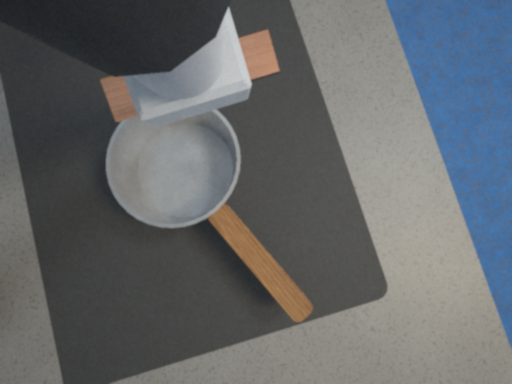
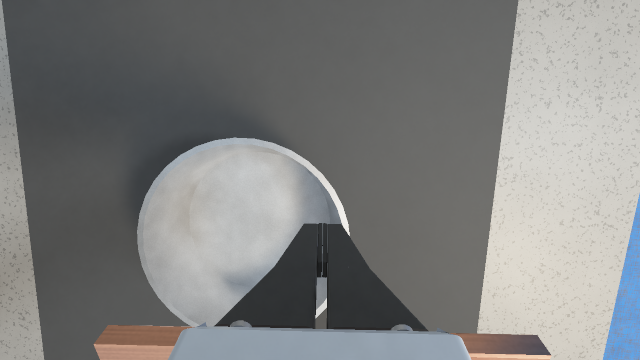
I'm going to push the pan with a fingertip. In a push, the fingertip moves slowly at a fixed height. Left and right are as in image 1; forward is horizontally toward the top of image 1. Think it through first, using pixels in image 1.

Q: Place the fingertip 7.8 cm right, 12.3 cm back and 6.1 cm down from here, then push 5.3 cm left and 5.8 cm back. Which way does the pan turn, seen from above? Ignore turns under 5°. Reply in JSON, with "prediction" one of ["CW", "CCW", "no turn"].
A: Center of mass: (187, 173)
Path: (294, 248) to (237, 312)
Looking along the push, its line passes 13.1 cm left of the center of mass.
Pushing on the left turns it clockwise.
Answer: {"prediction": "CW"}
